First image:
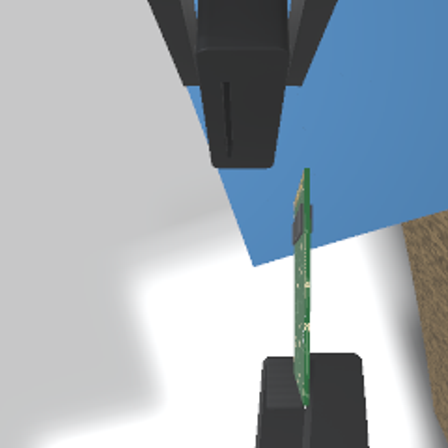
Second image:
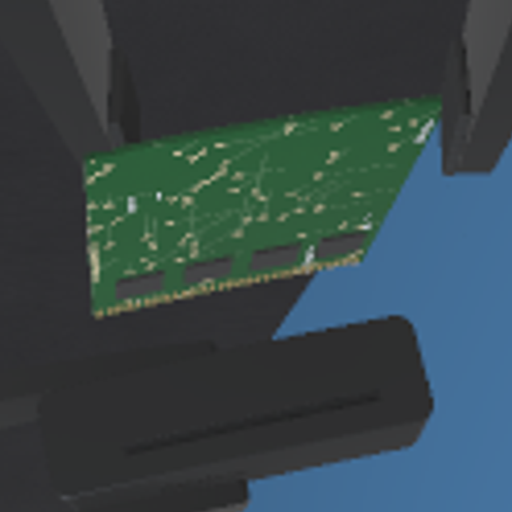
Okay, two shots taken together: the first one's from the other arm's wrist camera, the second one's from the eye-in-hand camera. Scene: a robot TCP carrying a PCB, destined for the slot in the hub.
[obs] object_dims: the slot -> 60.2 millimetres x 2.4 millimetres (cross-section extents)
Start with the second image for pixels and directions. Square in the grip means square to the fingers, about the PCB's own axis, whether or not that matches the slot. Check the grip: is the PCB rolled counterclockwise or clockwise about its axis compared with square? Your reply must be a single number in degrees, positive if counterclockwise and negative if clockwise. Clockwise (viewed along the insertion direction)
14
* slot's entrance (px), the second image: [251, 421]
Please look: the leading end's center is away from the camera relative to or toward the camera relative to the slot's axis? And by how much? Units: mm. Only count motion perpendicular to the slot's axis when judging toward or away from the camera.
away, 25 mm
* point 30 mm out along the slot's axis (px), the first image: [227, 204]
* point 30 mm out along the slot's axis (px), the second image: [246, 387]
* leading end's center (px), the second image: [229, 284]
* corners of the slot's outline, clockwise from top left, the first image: [221, 82], [229, 82], [232, 158], [226, 158]
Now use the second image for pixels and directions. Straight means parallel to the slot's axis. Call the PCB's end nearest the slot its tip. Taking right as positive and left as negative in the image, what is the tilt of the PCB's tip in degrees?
-9°
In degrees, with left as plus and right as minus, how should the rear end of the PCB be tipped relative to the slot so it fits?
+9°
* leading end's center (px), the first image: [300, 187]
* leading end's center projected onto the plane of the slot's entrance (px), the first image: [298, 128]
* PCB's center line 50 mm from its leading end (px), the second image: [257, 177]
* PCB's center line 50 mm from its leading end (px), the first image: [300, 331]
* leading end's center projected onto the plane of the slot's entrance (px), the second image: [235, 319]
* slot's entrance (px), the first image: [227, 125]
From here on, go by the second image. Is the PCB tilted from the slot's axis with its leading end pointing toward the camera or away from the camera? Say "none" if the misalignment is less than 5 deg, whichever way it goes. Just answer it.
none
